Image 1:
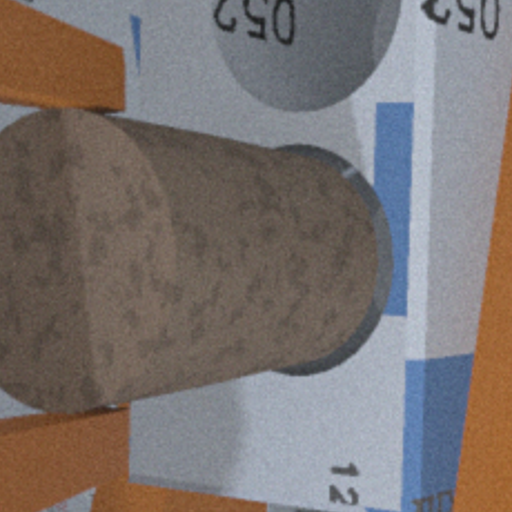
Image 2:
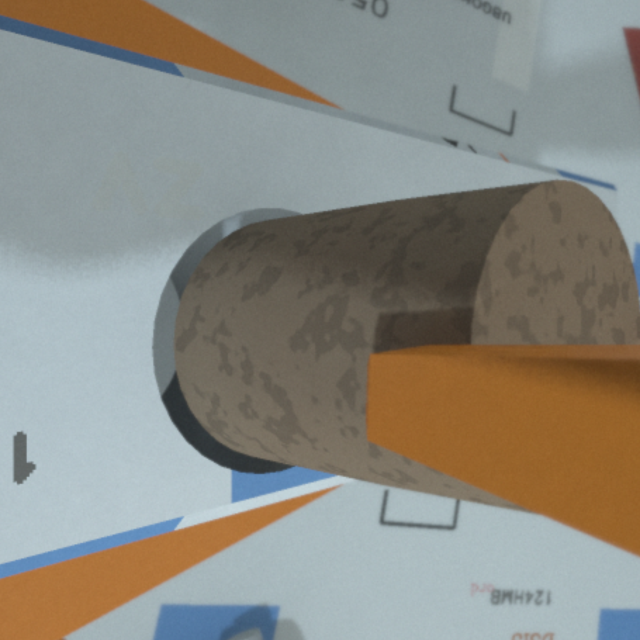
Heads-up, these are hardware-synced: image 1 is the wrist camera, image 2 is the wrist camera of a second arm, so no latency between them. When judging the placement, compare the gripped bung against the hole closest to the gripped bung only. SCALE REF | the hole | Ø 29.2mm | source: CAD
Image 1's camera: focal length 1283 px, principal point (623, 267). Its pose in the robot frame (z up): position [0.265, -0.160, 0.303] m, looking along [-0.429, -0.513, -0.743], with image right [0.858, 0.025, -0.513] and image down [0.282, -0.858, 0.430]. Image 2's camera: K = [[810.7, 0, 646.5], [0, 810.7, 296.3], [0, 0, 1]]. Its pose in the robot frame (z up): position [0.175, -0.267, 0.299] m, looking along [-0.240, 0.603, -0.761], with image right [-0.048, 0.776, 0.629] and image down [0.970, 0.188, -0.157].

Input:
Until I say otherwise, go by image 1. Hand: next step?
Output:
It's lined up and straight, so slide it straight in.
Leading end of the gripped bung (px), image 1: (290, 259)
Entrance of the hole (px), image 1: (295, 260)
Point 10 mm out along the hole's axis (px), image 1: (242, 260)
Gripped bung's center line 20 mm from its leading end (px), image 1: (175, 260)
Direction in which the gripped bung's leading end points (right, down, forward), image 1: [0.40, -0.01, 0.92]
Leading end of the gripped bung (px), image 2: (285, 337)
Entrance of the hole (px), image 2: (280, 339)
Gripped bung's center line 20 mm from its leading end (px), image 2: (429, 342)
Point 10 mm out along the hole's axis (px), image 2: (348, 342)
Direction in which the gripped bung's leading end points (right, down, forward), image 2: [-0.91, 0.00, 0.42]
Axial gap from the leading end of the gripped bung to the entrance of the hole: 0.0007 m
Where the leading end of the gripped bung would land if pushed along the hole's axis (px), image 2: (280, 337)
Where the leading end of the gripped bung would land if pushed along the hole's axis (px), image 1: (293, 259)

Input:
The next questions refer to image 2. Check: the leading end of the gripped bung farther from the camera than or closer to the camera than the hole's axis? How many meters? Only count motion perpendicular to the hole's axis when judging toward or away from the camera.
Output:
0.0001 m farther
